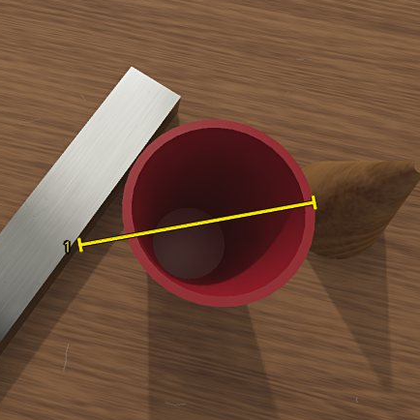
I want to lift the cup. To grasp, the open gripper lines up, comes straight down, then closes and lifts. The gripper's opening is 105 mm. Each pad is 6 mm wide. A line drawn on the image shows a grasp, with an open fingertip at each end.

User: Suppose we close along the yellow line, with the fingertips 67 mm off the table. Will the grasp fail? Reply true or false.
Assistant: false
